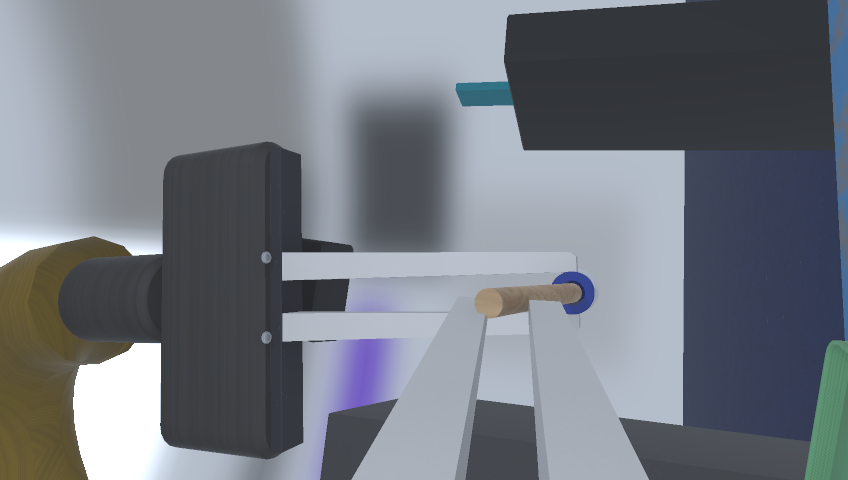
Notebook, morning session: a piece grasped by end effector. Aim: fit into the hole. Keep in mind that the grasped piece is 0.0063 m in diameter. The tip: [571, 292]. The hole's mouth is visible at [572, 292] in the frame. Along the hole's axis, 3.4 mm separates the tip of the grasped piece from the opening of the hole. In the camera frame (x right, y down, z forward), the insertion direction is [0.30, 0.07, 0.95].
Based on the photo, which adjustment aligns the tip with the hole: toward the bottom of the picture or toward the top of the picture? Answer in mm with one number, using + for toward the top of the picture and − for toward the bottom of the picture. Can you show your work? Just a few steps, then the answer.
Tip at [571, 292], hole at [572, 292]
Gap along the axis ≈ 3.4 mm
Pushed straight in, it lands at [572, 292]
Its miss has a component of 0.4 px toward the top of the picture
Scale that way ≈ 3.05 px/mm
Offset = 0.4 / 3.05 = 0.1 mm
Final answer: -0.1

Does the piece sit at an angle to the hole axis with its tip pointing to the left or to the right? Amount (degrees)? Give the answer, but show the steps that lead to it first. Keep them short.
Tip at [571, 292]
50 mm back along its center line: [521, 299]
If it were straight, that would be at [563, 298]
The difference has a component of 42.1 px to the left
At about 4.28 px/mm, that's 42.1 / 4.28 = 9.8 mm
Its rear end leans asin(9.8 / 50) = 11° that way, so its tip points to the right
Final answer: Right, 11 deg

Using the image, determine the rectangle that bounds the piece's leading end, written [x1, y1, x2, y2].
[562, 283, 581, 302]

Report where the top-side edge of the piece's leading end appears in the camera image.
[571, 283]

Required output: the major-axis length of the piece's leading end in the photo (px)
20 px

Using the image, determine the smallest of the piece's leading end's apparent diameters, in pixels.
19 px

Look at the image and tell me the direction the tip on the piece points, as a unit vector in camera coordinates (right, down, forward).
[0.48, 0.06, 0.87]
